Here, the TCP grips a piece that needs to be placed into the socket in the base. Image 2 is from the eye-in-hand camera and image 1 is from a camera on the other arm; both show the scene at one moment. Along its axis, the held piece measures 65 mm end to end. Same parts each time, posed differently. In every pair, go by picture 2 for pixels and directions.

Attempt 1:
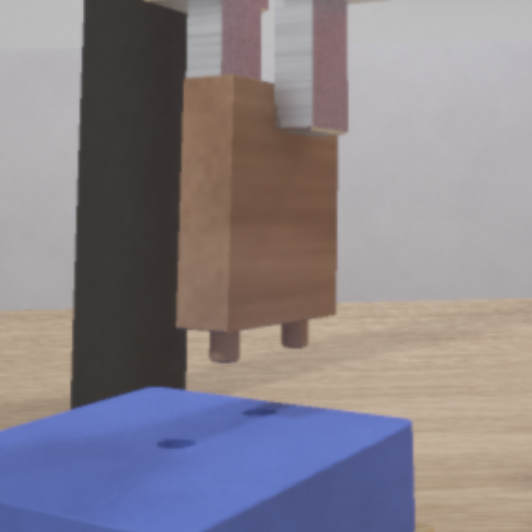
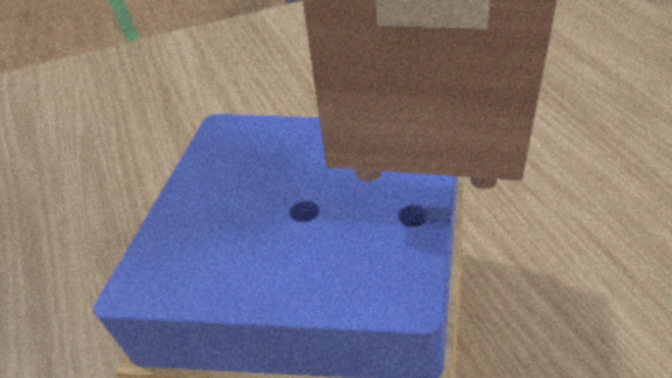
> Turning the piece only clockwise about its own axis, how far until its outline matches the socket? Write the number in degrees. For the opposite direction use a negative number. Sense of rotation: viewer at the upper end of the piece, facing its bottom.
1

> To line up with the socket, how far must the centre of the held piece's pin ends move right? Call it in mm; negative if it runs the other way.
-18.8

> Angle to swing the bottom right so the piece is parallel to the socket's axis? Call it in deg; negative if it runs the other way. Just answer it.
3
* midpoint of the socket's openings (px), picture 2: [358, 213]
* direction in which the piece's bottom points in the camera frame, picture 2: [-0.05, 0.71, 0.71]

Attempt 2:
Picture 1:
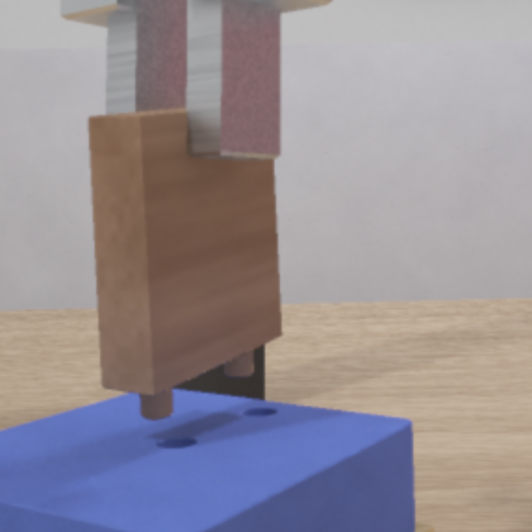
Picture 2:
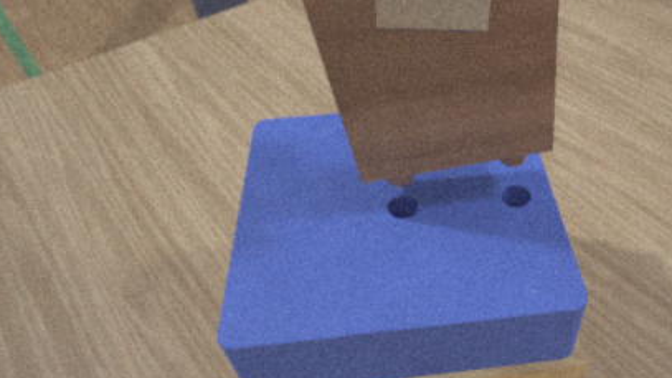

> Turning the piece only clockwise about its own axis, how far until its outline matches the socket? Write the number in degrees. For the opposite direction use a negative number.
1

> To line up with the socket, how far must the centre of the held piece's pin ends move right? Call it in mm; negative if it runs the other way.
0.8

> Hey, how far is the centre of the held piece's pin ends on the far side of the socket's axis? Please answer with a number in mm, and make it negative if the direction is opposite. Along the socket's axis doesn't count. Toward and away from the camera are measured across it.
5.6

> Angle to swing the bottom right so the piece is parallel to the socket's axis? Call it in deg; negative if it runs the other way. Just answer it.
-6
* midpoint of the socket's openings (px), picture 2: [459, 200]
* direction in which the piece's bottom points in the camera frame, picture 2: [0.10, 0.66, 0.74]

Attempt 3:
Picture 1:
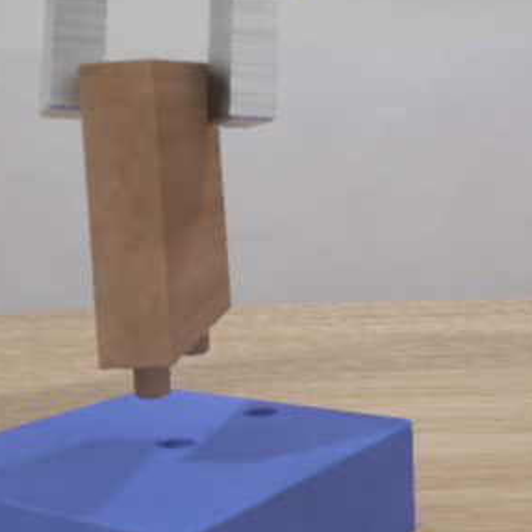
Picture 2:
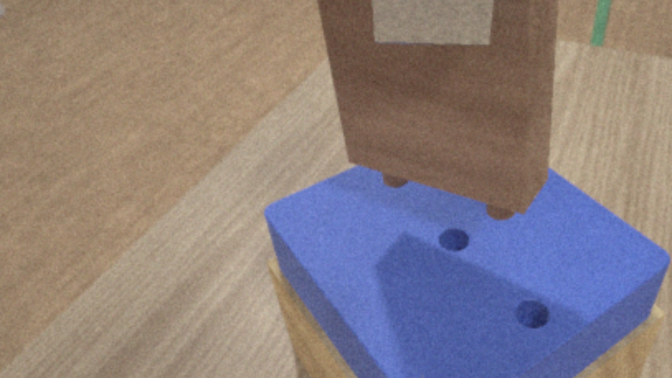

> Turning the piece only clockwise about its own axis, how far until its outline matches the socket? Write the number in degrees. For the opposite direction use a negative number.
23

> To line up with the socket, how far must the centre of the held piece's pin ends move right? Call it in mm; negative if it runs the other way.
12.0

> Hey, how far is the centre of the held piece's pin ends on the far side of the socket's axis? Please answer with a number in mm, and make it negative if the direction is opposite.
12.1

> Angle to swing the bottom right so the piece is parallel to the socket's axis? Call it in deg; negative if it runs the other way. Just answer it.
-4
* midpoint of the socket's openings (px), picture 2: [490, 274]
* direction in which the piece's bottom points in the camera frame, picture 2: [0.05, 0.80, 0.60]

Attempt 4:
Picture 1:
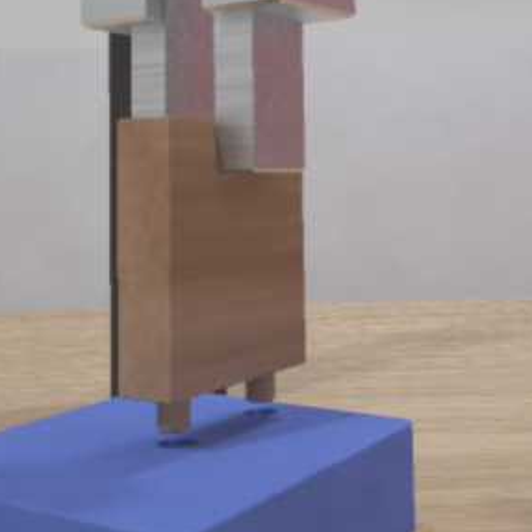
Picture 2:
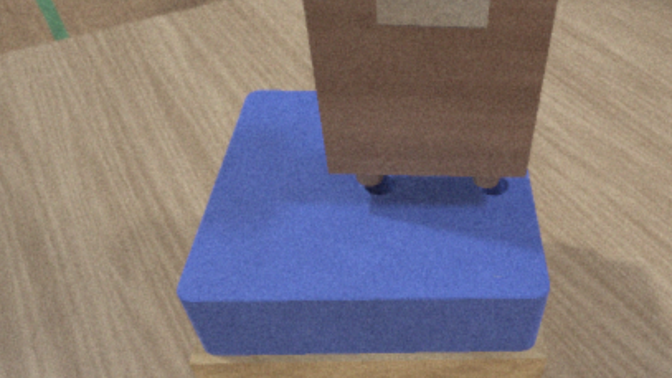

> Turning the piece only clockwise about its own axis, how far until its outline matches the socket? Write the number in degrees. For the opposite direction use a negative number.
-1

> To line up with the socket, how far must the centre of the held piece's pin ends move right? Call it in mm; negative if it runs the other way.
2.4

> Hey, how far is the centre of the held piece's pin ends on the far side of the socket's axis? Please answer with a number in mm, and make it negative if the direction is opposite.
-1.7

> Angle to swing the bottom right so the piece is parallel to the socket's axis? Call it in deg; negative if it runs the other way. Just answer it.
0
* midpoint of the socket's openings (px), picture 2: [436, 183]
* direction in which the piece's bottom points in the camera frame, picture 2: [-0.04, 0.71, 0.70]

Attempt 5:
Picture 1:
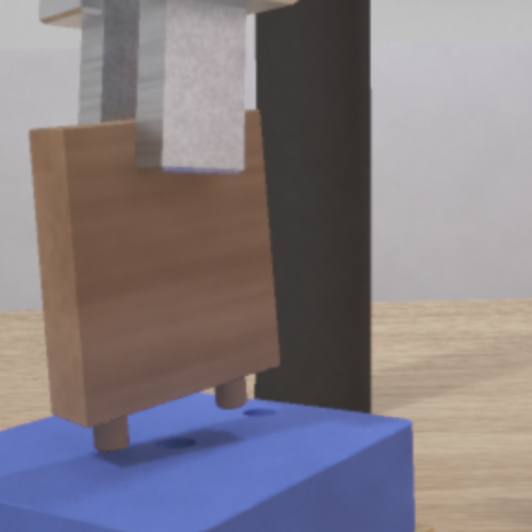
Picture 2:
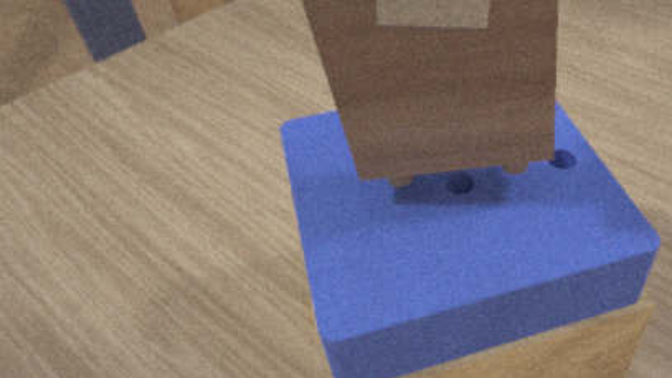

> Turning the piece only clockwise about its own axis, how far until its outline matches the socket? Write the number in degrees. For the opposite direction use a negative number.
-16

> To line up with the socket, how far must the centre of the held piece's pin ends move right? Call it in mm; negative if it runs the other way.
14.5

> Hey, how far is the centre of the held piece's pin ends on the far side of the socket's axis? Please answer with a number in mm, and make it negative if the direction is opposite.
-5.8

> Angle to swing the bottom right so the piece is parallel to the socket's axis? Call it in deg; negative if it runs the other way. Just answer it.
-6
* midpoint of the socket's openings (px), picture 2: [511, 170]
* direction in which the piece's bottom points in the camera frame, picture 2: [0.11, 0.68, 0.72]
